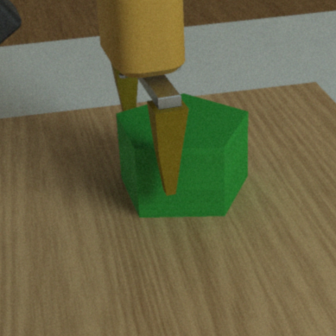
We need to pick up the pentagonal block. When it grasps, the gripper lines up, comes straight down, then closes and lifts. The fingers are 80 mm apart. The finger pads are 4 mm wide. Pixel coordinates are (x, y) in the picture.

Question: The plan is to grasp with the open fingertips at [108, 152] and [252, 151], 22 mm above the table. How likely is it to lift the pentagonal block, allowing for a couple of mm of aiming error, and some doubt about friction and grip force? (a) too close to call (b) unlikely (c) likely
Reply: c
